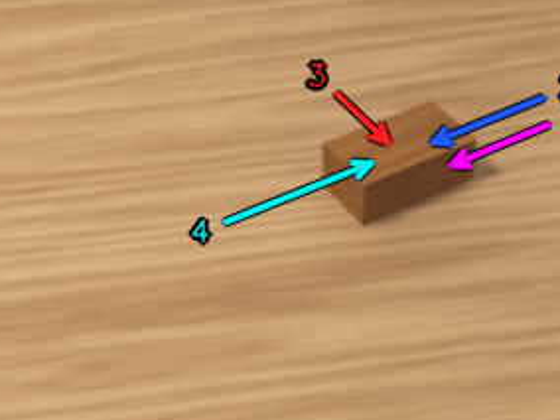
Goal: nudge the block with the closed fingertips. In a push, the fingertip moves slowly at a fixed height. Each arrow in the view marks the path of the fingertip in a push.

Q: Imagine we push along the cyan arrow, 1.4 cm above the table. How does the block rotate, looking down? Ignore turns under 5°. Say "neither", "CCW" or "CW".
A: neither

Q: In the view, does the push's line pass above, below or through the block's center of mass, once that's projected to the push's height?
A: Through it

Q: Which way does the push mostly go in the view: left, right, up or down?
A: right
